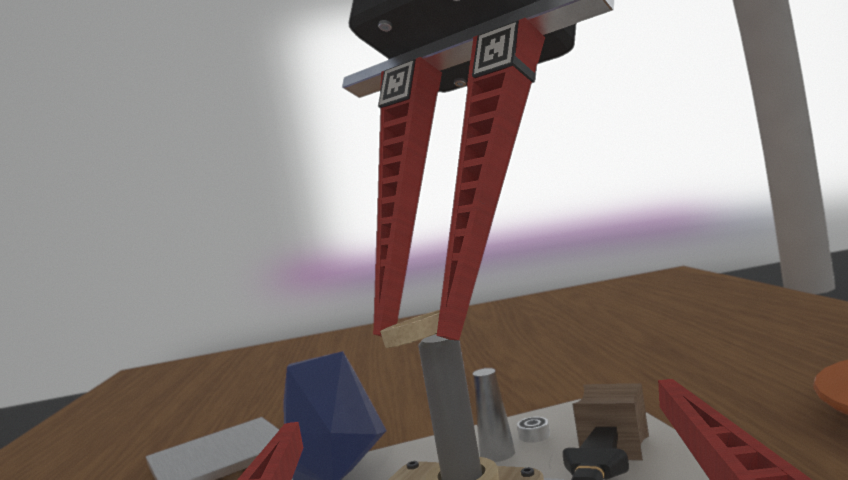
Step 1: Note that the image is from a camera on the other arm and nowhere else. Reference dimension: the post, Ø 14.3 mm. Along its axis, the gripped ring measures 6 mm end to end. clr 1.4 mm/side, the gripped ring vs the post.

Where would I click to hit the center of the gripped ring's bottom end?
(422, 335)
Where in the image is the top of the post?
(438, 337)
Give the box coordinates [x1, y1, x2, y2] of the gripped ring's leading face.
[385, 322, 459, 348]
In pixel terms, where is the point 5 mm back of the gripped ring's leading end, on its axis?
(417, 320)
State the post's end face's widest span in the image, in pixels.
33
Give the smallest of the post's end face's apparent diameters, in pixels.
8
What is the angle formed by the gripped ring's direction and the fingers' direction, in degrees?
30
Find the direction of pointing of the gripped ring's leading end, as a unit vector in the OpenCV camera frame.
[0.32, 0.95, -0.05]
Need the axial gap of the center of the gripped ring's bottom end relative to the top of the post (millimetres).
4
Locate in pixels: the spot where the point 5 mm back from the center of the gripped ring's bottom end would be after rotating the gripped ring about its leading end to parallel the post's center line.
(420, 320)
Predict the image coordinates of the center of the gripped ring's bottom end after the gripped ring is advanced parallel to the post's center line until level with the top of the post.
(424, 346)
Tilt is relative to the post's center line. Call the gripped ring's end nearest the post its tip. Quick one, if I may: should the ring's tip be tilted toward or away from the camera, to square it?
Away
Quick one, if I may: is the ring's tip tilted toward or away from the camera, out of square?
Toward
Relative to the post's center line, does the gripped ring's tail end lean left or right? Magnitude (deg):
8° left
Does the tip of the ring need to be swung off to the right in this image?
No.
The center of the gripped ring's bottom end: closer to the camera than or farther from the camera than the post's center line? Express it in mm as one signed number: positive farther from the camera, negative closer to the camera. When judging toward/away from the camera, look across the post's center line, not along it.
-9
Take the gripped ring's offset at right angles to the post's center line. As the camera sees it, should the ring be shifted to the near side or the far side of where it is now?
the far side
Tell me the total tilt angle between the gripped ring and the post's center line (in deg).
11
